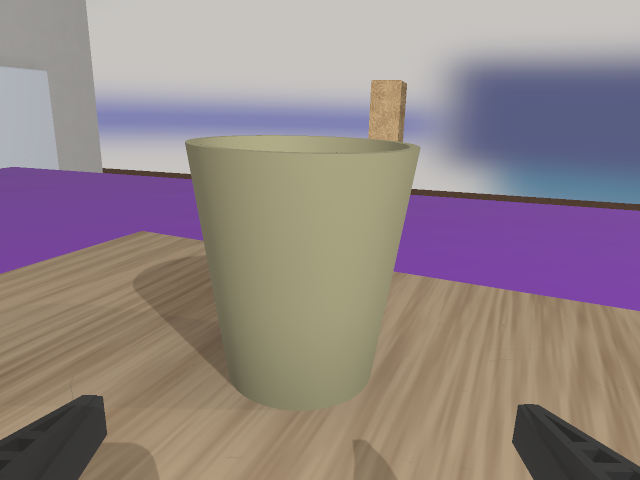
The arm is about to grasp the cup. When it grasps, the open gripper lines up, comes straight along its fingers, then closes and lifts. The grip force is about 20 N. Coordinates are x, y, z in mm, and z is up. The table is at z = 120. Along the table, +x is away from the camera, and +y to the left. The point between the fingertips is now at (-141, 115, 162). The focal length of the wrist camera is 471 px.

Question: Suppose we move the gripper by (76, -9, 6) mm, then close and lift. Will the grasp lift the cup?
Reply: No.
